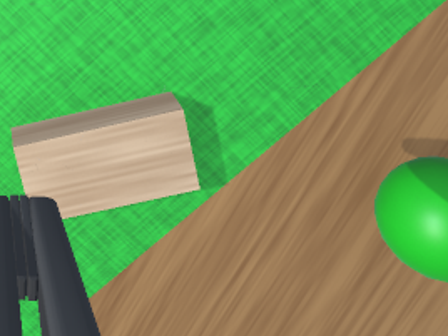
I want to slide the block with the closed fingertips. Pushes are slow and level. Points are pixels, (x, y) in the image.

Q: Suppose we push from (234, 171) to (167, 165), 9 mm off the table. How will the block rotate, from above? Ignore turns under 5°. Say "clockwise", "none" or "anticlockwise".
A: none

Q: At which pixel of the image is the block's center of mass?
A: (102, 157)
